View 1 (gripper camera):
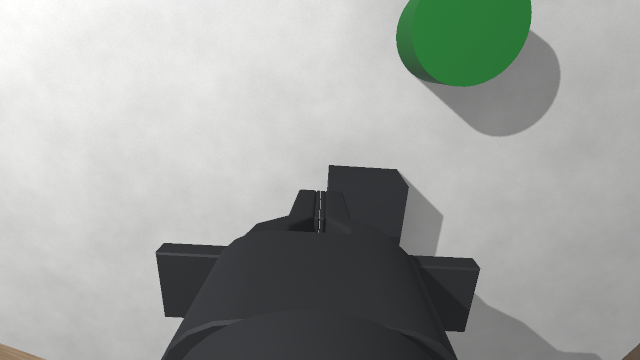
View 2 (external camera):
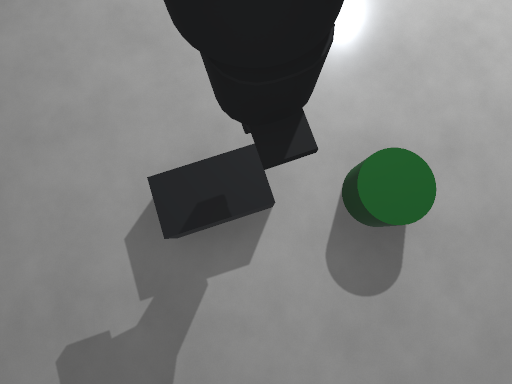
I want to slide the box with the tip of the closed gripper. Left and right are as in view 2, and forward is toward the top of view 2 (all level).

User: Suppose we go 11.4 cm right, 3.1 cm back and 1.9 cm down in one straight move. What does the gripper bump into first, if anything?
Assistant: Nothing
